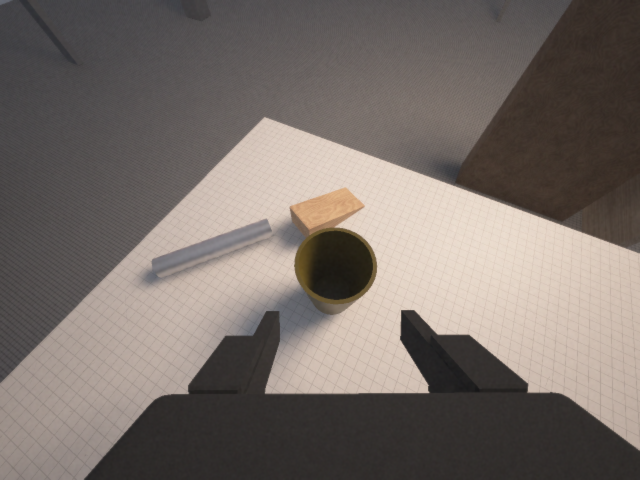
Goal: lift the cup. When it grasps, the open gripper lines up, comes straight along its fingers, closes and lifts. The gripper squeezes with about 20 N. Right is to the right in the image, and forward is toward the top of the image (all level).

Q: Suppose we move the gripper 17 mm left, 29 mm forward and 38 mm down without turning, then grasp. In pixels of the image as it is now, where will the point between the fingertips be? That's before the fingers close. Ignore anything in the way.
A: (315, 297)

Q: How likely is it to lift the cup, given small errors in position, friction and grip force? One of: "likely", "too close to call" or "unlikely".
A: unlikely

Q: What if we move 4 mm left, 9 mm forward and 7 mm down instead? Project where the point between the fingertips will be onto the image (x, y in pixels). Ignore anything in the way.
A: (333, 313)

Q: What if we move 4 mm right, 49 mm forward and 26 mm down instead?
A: (340, 269)

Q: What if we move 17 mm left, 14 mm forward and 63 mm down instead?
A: (316, 320)

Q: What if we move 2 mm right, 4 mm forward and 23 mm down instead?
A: (340, 324)

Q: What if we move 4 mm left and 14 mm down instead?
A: (332, 328)

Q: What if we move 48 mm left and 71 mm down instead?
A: (282, 338)

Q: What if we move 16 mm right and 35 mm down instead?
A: (357, 332)

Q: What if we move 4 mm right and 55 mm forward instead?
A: (342, 250)
